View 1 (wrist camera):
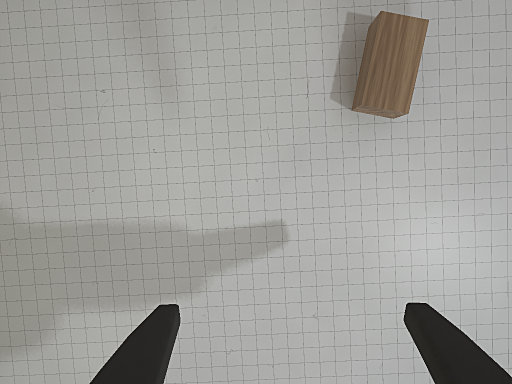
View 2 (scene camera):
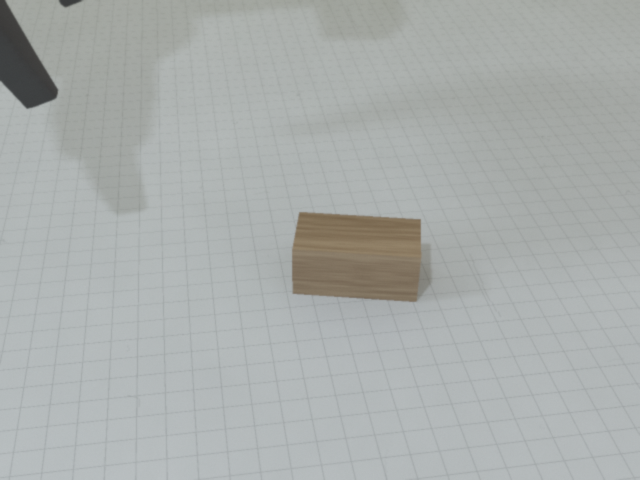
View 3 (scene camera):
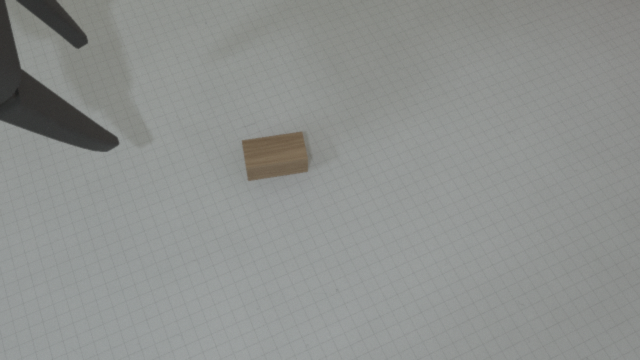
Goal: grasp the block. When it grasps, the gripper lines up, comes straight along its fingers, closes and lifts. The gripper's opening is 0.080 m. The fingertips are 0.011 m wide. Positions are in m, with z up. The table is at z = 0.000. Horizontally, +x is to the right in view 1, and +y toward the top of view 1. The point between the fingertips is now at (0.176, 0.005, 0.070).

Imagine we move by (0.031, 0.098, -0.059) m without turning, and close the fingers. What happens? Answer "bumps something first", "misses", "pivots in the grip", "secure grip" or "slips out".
secure grip
